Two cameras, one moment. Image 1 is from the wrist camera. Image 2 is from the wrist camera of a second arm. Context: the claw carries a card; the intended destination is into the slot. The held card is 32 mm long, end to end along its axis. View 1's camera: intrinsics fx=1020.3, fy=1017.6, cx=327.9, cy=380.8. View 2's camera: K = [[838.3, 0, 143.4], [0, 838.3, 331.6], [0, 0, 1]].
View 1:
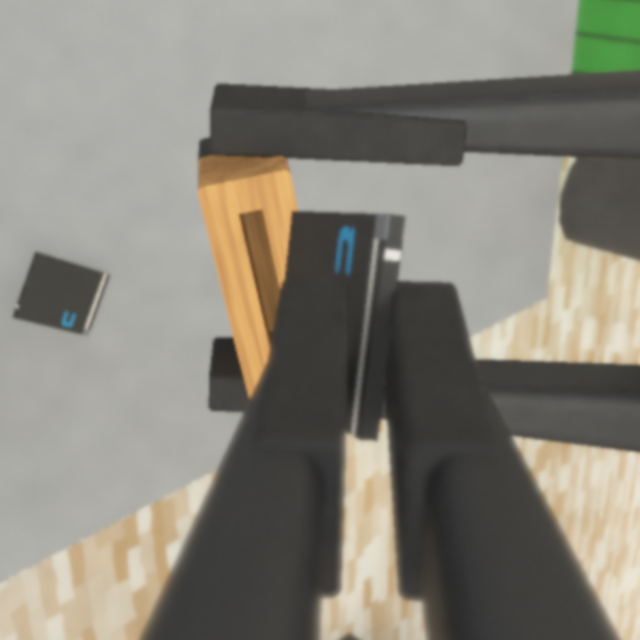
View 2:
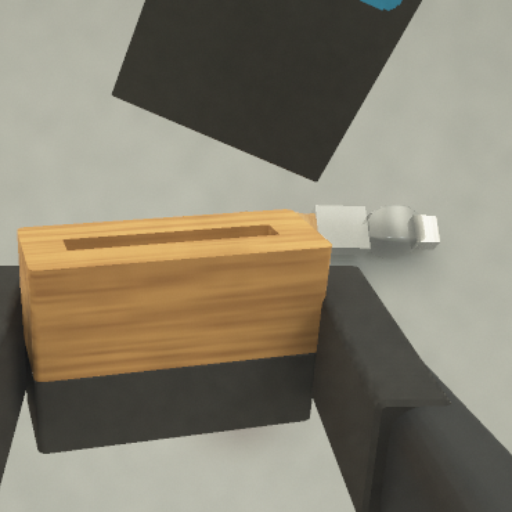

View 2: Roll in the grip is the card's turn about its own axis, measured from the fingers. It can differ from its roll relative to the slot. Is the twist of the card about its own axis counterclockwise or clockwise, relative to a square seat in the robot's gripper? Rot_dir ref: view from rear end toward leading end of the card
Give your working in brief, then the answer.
Across its leading end, its midline runs from [112, 92] to [316, 178]
Square in the fingers, that would run from [111, 96] to [316, 173]
So it's rolled about 5° clockwise
Answer: clockwise
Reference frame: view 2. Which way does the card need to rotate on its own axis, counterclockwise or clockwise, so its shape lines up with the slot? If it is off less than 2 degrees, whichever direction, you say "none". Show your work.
Across its leading end, its midline runs from [112, 92] to [316, 178]
Matched to the slot, that would run from [111, 112] to [310, 157]
So it's rolled about 21° clockwise
Answer: counterclockwise
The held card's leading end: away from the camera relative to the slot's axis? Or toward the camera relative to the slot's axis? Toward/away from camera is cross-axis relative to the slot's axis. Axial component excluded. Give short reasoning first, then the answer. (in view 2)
View 2: leading end at [215, 136], slot at [172, 237]
View 1: leading end at [288, 301], slot at [268, 292]
Let g be the gap along the axis, d the offset away from view 2's camera, and s the offset to the right in view 2
s ≈ 4.4 mm
In view 2 it looks 11.0 mm out along the axis: 0.93 g + 0.36 d - 0.01 s = 11.0
In view 1 it looks 2.5 mm across the axis (right is positive): -0.98 d + 0.22 s = 2.5
Solving: g = 12.5 mm, d = -1.6 mm
Answer: toward
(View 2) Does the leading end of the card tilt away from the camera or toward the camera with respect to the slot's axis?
away
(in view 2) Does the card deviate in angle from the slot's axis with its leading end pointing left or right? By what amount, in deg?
left, 20 degrees
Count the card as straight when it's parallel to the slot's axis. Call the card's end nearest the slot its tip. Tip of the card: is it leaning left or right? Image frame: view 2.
Left.
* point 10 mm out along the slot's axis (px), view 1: [272, 322]
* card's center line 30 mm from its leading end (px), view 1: [376, 327]
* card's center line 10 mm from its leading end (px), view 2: [254, 51]
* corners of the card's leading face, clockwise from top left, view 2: [114, 88], [316, 174], [316, 183], [110, 96]
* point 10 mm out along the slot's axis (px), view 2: [175, 152]
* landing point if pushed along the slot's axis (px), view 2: [209, 243]
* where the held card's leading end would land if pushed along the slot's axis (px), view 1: [282, 265]
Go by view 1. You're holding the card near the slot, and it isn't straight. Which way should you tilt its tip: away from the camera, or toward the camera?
toward
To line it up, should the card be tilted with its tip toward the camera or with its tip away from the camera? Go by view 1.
Tilt it 17° with its tip toward the camera.
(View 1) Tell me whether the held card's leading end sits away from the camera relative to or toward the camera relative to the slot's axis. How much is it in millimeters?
toward, 3.9 mm
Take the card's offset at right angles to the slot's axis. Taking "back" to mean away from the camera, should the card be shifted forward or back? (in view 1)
back
